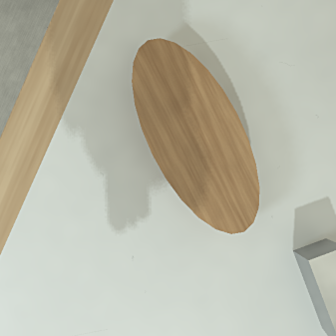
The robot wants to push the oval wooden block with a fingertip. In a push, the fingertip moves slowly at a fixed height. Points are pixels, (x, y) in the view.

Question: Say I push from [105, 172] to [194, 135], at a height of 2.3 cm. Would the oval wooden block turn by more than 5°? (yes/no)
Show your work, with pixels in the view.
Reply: In the view, it goes mostly right.
The center of mass is at [193, 135].
The push's line passes through the center of mass.
Pushing right, through the center of mass, slides it with almost no turn.
Answer: no
